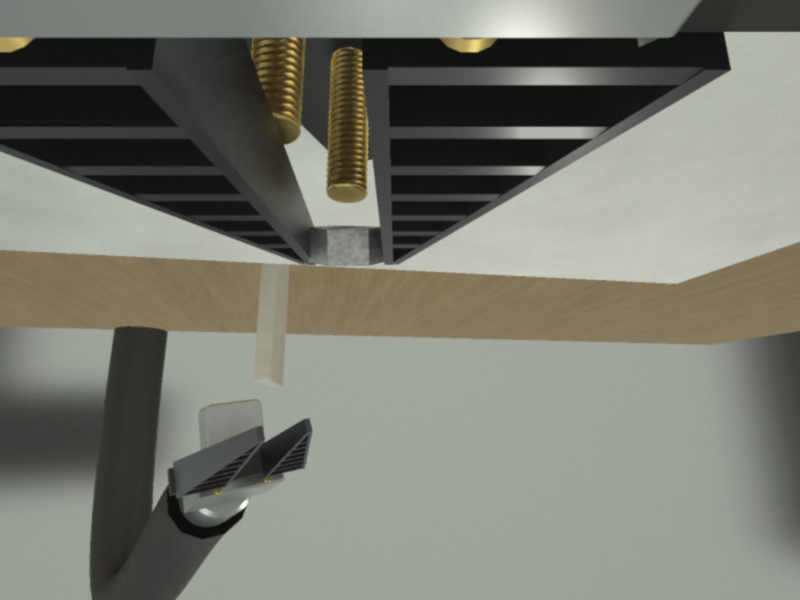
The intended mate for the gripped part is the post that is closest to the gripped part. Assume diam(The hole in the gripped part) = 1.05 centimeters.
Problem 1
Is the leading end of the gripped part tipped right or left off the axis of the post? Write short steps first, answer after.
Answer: Leading end at [347, 226]
10 mm back along its center line: [347, 268]
If it were straight, that would be at [346, 266]
The difference has a component of 1.7 px right
At about 4.18 px/mm, that's 1.7 / 4.18 = 0.4 mm
Its back end leans asin(0.4 / 10) = 2° that way, so its leading end points left
Answer: left

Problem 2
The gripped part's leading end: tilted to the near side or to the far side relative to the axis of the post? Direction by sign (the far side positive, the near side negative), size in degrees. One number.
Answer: -24

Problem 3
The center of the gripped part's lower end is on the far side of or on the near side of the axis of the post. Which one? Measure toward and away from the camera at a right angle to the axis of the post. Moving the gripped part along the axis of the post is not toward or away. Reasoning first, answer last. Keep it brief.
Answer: Leading end at [347, 226], post at [346, 195]
Gap along the axis ≈ 6.9 mm
Pushed straight on, it lands at [347, 200]
Its miss has a component of 5.3 px to the far side
Scale that way ≈ 1.83 px/mm
Offset = 5.3 / 1.83 = 2.9 mm
Answer: far side
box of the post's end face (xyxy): [326, 185, 366, 203]
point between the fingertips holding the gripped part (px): [350, 249]
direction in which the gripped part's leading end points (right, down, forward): [0.01, -0.98, -0.19]
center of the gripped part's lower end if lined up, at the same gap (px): [345, 222]
